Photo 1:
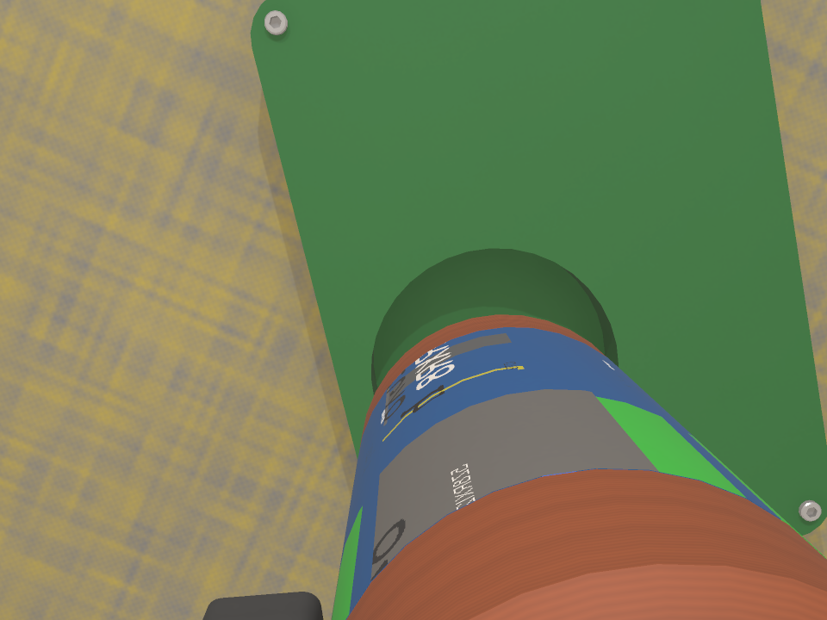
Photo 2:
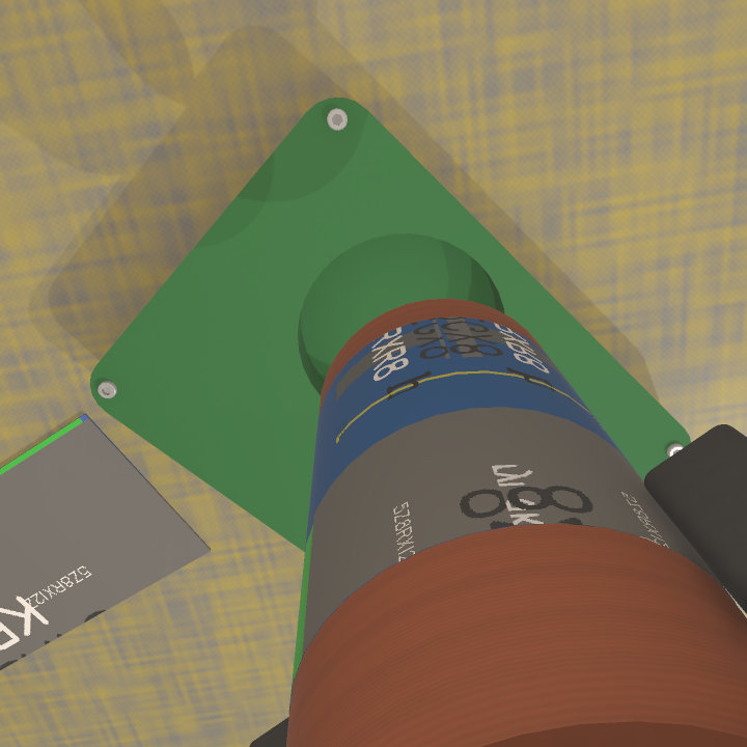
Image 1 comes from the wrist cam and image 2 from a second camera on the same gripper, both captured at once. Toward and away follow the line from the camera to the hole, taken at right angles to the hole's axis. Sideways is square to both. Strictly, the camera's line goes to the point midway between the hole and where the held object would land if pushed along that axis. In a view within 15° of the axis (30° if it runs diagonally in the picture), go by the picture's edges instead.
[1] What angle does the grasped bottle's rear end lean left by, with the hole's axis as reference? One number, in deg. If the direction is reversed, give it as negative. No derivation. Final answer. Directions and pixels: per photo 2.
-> 0

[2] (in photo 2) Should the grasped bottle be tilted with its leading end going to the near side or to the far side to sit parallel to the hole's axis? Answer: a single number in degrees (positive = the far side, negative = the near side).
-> 0

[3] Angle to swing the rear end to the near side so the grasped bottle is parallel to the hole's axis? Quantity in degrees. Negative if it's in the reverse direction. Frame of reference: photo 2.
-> 0

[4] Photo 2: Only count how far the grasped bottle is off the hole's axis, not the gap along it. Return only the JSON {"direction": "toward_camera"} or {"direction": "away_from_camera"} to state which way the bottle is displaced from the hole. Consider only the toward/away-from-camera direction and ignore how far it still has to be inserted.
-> {"direction": "toward_camera"}

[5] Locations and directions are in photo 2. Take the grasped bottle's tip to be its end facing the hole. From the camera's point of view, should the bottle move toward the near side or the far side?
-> Toward the far side.
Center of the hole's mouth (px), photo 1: [494, 371]
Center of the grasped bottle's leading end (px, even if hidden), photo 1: [500, 448]
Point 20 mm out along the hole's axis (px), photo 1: [507, 400]
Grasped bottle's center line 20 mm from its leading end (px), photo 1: [519, 505]
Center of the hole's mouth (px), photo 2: [402, 338]
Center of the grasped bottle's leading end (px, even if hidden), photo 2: [437, 407]
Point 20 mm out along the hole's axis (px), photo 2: [409, 371]
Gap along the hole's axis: 42.2 mm
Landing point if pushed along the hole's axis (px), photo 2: [414, 327]
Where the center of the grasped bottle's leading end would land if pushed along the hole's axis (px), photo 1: [476, 375]
